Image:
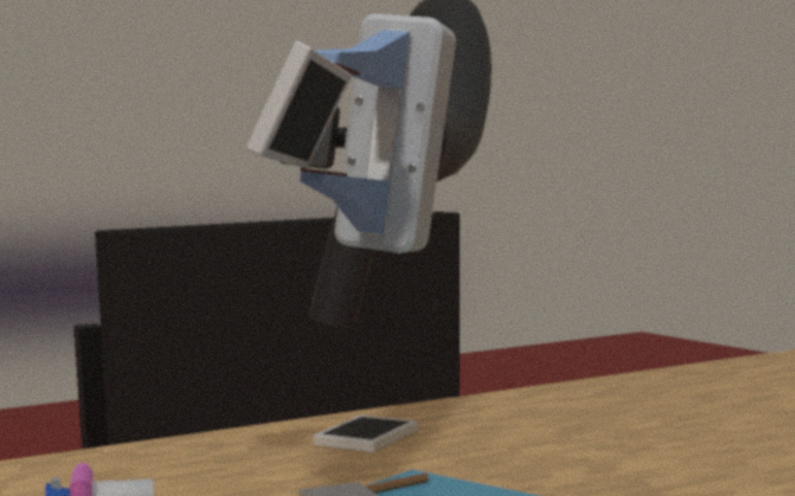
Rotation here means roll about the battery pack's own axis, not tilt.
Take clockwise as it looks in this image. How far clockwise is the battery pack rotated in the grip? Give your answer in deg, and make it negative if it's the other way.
19
